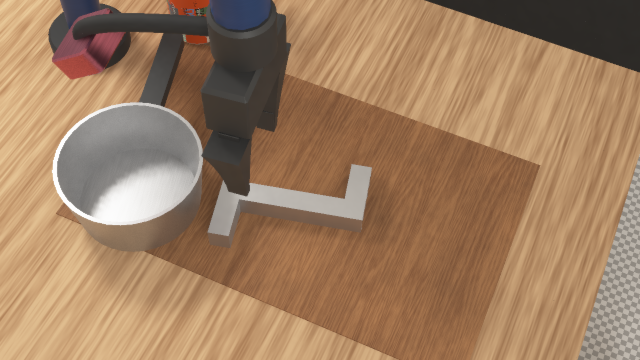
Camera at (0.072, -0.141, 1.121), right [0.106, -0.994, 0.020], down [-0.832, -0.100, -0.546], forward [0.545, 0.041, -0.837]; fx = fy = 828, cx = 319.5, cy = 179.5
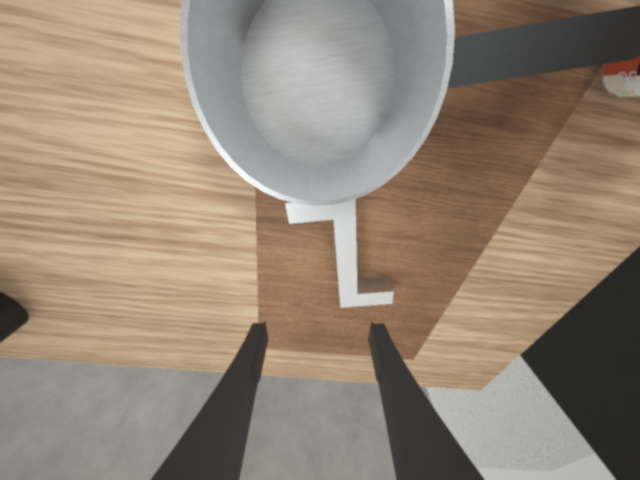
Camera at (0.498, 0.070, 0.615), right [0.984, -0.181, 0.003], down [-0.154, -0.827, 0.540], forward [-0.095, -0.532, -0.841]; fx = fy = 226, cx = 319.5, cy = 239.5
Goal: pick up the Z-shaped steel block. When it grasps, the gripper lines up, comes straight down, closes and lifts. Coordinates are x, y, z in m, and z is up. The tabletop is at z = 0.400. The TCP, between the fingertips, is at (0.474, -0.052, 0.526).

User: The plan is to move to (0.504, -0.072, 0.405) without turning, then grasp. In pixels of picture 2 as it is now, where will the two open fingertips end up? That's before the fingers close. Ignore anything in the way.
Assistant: (319, 242) and (377, 242)

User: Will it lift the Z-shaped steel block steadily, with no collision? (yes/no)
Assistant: yes
